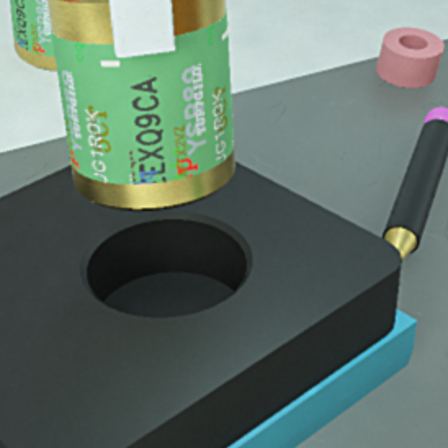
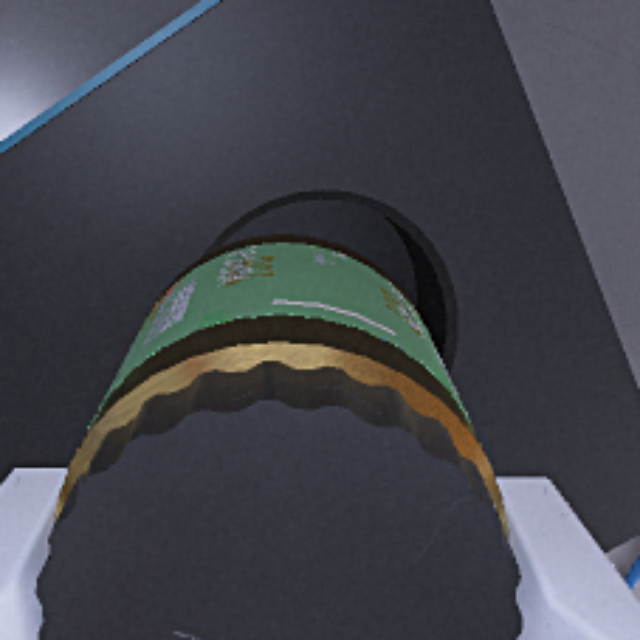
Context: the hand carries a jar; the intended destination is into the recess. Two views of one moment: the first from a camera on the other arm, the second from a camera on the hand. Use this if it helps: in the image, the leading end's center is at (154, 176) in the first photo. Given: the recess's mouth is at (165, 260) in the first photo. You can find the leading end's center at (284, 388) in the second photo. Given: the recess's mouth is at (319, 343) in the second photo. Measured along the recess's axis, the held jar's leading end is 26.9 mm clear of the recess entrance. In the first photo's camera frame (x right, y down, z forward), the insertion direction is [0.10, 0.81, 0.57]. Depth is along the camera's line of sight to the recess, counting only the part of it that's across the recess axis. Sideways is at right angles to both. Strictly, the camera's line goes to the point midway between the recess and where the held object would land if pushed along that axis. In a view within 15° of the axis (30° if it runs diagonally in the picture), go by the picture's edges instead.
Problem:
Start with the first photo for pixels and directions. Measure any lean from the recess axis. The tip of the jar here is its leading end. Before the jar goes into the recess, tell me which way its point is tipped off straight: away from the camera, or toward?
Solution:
Toward
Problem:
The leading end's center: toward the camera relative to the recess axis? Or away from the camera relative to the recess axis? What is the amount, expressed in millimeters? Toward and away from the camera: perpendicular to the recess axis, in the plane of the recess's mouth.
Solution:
10.8 mm away
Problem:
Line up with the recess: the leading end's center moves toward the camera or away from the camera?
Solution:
toward
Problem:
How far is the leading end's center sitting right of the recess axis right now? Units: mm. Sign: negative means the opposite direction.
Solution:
-1.3
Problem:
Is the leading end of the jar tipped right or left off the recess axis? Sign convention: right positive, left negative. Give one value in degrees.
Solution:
1
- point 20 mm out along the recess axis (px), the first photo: (161, 212)
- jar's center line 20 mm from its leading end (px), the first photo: (148, 120)
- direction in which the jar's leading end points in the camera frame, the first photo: [0.11, 0.88, 0.46]
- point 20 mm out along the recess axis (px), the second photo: (337, 373)
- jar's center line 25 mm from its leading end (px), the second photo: (283, 441)
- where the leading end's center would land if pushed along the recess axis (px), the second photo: (267, 345)
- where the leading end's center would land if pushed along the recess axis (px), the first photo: (160, 242)
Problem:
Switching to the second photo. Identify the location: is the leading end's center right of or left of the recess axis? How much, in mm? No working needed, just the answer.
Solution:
9.9 mm left
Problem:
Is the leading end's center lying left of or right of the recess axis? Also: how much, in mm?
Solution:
9.9 mm left
